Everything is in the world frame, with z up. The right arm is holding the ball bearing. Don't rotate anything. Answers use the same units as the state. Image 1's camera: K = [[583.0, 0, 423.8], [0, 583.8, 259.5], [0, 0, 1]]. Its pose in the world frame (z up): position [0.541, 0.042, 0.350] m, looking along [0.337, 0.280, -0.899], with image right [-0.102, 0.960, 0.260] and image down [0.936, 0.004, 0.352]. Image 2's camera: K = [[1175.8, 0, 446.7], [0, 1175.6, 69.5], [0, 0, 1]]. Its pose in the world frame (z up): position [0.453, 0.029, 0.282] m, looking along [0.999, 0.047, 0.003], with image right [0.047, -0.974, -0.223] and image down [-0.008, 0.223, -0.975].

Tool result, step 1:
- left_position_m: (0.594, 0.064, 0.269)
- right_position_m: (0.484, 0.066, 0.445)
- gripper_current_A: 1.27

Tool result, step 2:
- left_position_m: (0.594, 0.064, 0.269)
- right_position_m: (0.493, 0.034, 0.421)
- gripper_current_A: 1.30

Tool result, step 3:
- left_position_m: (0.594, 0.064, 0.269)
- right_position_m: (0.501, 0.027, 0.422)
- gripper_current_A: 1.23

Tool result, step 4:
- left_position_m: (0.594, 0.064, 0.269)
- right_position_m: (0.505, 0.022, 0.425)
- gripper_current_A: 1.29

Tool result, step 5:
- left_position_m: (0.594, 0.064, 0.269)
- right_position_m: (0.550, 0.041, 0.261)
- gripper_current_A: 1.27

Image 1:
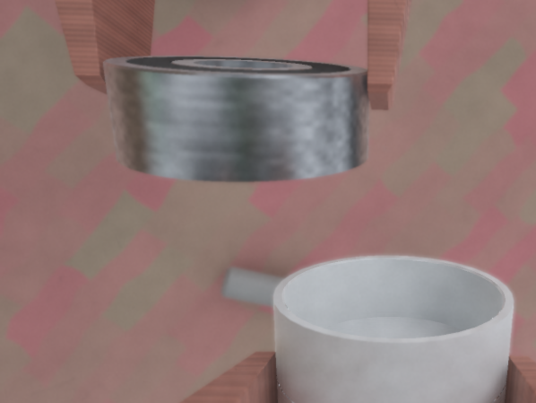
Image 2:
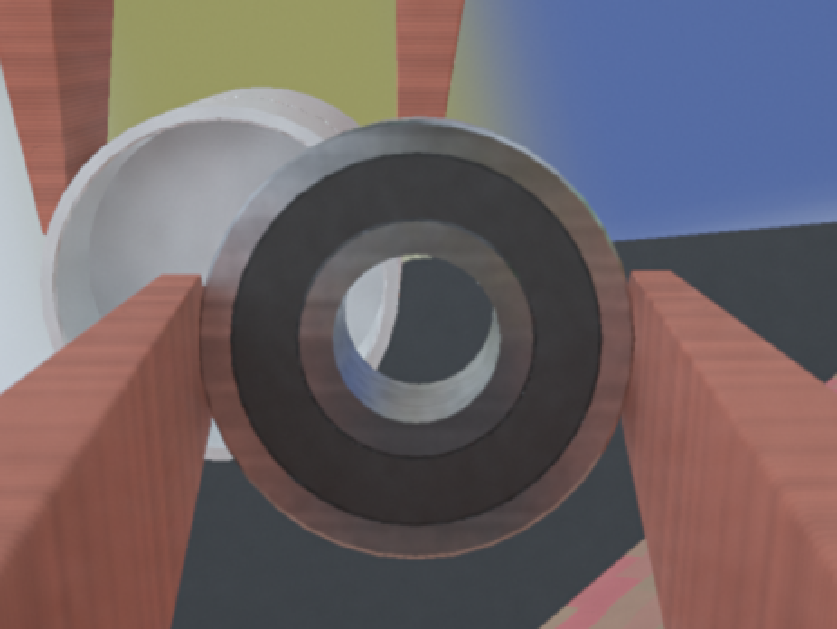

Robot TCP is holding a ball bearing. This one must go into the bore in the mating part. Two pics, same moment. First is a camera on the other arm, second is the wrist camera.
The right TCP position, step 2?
(0.493, 0.034, 0.421)
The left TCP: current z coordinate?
0.269 m
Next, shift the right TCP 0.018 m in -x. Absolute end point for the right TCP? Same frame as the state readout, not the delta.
(0.532, 0.041, 0.261)
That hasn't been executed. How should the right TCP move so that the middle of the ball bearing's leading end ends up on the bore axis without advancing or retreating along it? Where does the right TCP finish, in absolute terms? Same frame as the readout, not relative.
(0.549, 0.063, 0.263)
